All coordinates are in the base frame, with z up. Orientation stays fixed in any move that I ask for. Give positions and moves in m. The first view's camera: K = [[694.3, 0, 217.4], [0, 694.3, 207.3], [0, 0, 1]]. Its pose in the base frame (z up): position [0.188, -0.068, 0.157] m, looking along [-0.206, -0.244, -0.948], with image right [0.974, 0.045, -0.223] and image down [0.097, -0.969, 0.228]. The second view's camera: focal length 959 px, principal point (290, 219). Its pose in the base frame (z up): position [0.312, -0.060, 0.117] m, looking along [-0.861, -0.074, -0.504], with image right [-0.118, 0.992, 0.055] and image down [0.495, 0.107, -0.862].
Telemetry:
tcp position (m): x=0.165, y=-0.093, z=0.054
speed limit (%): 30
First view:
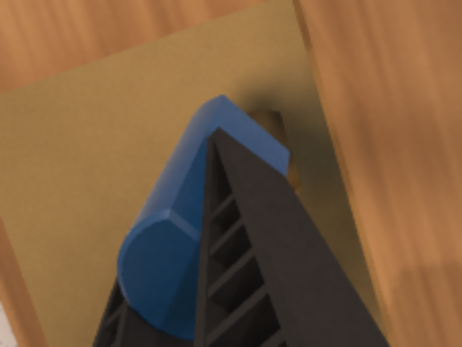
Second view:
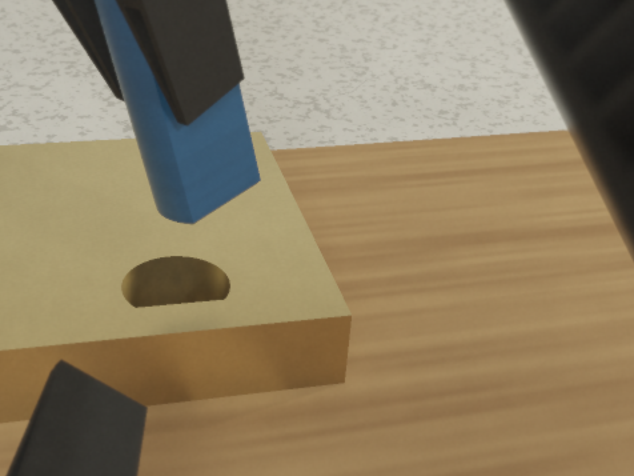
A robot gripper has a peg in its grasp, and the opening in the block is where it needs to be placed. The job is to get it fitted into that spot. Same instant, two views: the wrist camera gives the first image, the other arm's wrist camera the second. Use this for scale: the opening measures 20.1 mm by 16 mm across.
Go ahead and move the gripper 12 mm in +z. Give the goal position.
x=0.165, y=-0.093, z=0.066
